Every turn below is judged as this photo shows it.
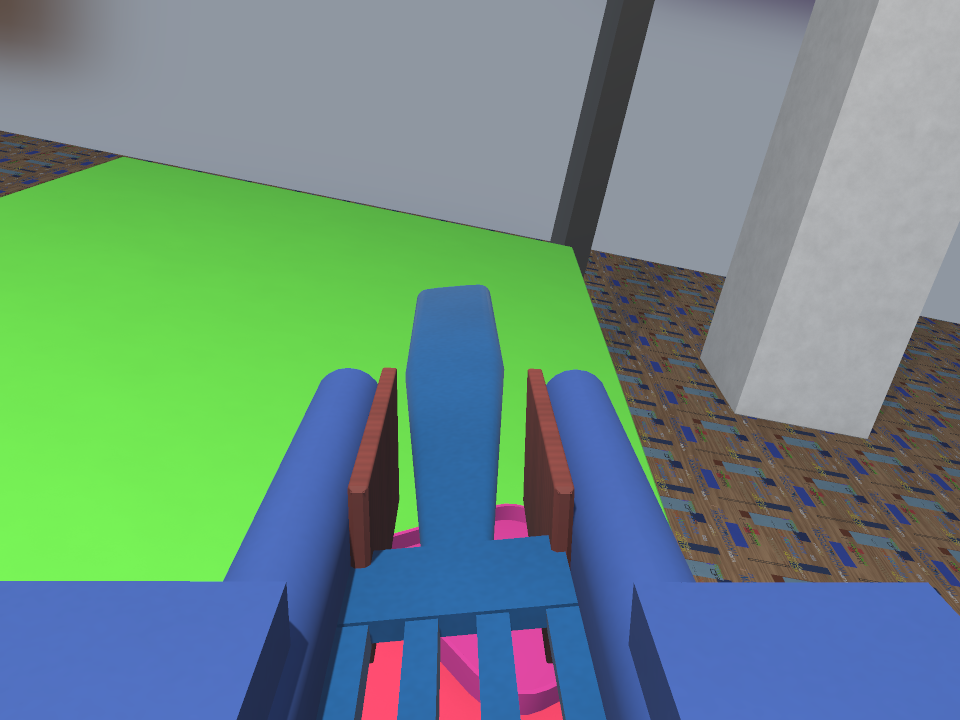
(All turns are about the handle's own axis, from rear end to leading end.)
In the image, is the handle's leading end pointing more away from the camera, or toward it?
away
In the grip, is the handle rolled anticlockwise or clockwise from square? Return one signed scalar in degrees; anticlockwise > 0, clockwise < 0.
5.5
